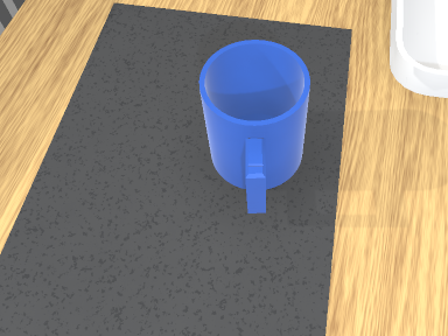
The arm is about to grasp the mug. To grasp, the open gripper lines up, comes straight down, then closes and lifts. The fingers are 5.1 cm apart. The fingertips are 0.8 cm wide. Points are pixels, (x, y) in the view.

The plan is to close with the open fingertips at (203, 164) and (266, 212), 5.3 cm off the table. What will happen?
A finger catches its edge, and pushes it aside.
